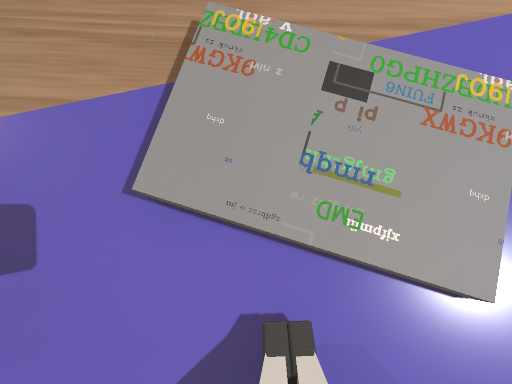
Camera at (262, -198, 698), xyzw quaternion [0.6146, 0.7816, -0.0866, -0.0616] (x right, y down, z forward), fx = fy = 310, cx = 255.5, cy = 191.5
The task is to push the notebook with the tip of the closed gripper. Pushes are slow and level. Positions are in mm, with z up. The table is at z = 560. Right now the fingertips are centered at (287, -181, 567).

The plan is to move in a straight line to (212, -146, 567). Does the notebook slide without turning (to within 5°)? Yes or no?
No

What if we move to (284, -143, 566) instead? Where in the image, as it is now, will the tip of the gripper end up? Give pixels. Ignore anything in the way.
(380, 347)
